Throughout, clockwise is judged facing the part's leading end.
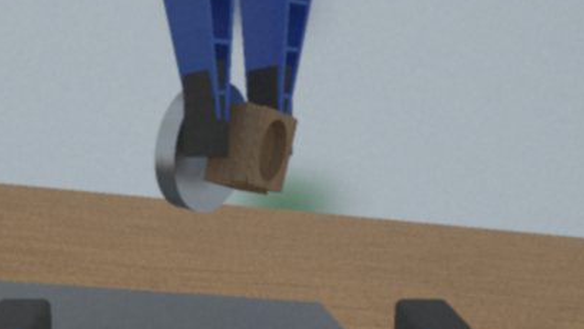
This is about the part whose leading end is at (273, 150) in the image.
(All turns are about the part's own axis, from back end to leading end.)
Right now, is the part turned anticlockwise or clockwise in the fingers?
clockwise
